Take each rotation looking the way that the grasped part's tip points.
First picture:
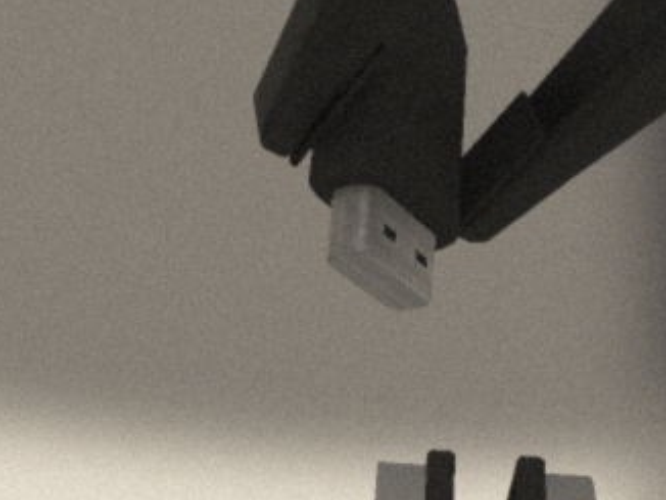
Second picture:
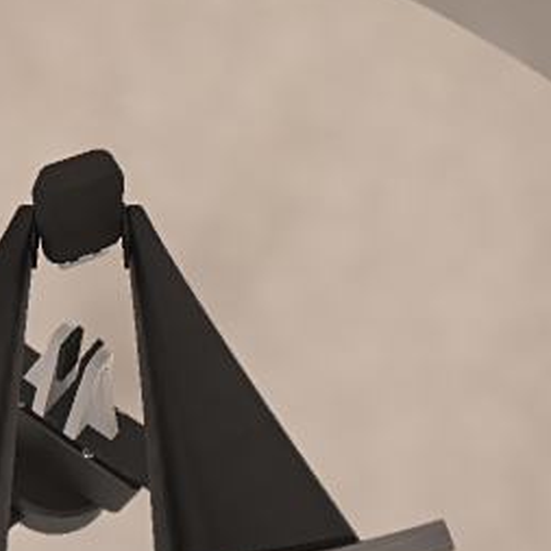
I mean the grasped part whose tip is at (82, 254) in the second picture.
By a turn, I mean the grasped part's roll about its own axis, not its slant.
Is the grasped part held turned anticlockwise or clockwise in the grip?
anticlockwise
